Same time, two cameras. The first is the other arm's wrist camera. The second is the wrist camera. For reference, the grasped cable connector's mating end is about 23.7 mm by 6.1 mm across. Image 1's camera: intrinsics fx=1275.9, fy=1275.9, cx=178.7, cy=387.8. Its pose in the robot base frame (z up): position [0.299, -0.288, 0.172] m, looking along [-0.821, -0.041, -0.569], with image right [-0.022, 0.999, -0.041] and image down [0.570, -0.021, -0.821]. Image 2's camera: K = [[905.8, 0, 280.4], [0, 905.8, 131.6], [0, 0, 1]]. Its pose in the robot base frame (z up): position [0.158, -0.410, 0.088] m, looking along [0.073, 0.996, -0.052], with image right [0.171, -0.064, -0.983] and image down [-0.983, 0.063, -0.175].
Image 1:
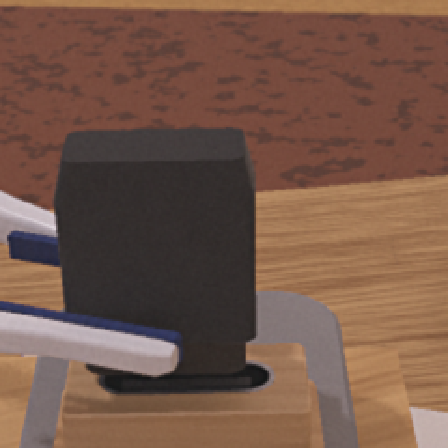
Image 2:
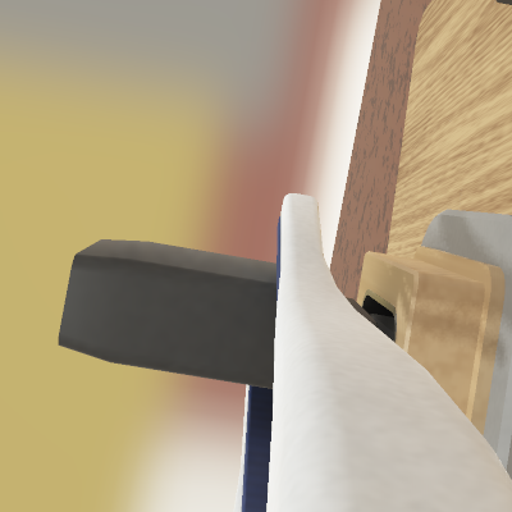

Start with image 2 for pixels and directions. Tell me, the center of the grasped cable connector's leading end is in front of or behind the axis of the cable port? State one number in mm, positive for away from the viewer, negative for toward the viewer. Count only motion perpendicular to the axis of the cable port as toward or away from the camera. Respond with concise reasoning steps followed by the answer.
Image 2: leading end at [361, 333], cable port at [375, 329]
Image 1: leading end at [165, 364], cable port at [186, 377]
Let g be the gap along the axis, d the offset away from image 2's camera, and s the offset downward in image 2
s ≈ 0.8 mm
In image 2 it looks 1.6 mm out along the axis: 0.98 g + 0.19 d = 1.6
In image 1 it looks -3.0 mm across the axis (right is positive): 1.0 d - 0.08 s = -3.0
Solving: g = 2.2 mm, d = -2.9 mm
Final answer: -2.9

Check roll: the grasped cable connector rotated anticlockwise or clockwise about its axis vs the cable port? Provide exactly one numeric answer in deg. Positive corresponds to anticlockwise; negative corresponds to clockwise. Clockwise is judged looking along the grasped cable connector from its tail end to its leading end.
-1

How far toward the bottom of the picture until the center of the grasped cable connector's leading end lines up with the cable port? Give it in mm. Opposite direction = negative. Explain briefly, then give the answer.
Leading end at [361, 333], cable port at [375, 329]
Gap along the axis ≈ 2.2 mm
Pushed straight in, it lands at [378, 336]
Its miss has a component of 6.3 px toward the bottom of the picture
Scale that way ≈ 8.16 px/mm
Offset = 6.3 / 8.16 = 0.8 mm
Final answer: -0.8

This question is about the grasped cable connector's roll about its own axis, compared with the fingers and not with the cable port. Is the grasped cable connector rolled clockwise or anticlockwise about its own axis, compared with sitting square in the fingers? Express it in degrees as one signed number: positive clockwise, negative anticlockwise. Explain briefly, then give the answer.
Across its leading end, its midline runs from [357, 358] to [365, 309]
Square in the fingers, that would run from [356, 355] to [366, 312]
So it's rolled about 19° anticlockwise
Final answer: -19
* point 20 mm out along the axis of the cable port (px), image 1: [181, 258]
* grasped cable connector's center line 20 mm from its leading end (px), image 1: [158, 243]
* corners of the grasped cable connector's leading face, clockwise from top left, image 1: [88, 353], [245, 352], [245, 375], [84, 376]
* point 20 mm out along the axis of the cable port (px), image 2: [219, 303]
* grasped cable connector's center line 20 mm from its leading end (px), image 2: [201, 307]
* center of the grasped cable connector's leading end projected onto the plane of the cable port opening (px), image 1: [166, 376]
